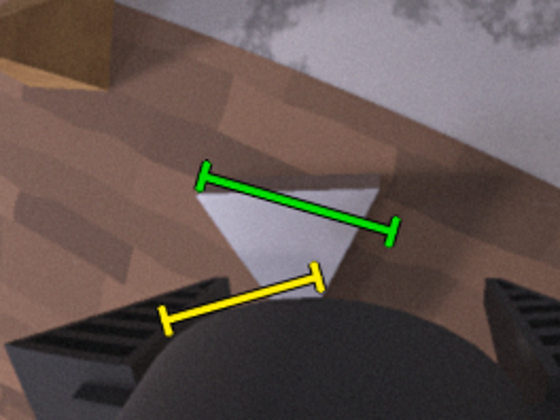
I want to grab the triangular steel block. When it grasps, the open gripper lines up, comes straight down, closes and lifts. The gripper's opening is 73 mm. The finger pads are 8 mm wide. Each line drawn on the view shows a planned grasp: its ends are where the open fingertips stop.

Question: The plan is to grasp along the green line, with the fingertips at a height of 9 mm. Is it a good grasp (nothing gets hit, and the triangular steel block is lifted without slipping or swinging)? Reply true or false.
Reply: true
